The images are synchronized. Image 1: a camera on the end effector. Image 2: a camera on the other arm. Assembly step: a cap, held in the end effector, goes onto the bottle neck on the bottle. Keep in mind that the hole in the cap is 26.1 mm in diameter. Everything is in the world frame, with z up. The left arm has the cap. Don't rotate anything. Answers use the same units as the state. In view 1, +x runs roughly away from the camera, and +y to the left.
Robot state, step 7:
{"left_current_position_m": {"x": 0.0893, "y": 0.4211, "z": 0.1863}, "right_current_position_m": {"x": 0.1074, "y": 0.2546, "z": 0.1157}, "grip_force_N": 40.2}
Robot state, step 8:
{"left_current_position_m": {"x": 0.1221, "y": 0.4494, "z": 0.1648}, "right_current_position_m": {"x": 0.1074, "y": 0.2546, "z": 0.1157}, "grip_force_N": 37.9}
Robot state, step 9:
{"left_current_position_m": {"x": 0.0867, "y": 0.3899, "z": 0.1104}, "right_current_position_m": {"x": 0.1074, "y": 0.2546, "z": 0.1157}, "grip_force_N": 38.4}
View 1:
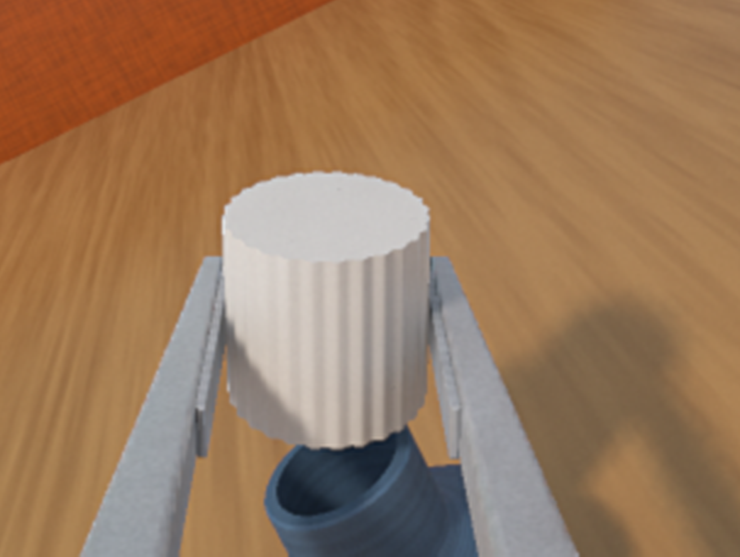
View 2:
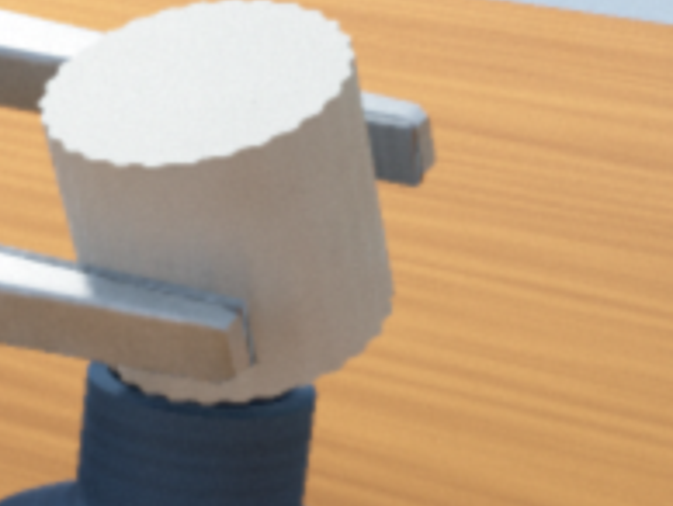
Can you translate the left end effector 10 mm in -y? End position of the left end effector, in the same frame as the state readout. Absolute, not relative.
{"x": 0.0867, "y": 0.3799, "z": 0.1104}

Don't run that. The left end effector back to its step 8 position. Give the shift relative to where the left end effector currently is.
{"x": 0.0354, "y": 0.0595, "z": 0.0544}

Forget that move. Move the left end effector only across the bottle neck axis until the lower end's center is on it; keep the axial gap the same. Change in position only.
{"x": -0.0055, "y": 0.0041, "z": 0.0000}
